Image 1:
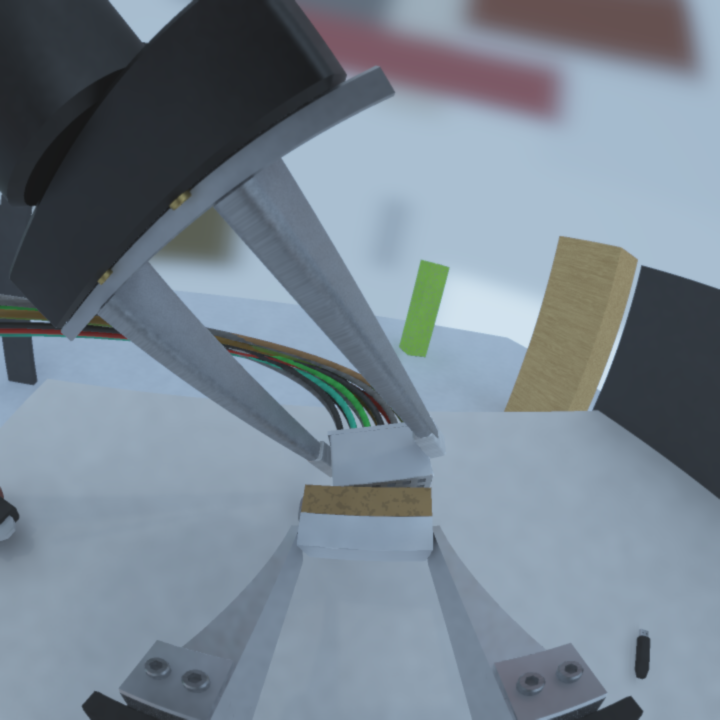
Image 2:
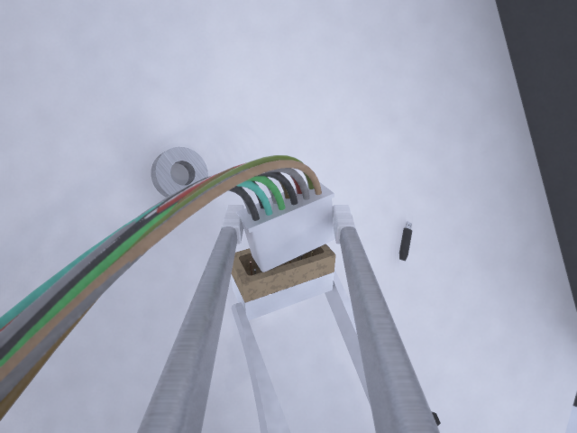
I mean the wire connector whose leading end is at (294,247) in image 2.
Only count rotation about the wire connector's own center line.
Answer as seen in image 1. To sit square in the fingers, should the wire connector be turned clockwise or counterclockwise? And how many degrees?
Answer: counterclockwise, 26°

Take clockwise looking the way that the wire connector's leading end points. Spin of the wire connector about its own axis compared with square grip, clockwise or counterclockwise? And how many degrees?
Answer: counterclockwise, 26°

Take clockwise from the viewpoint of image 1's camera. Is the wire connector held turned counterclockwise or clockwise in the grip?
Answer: clockwise
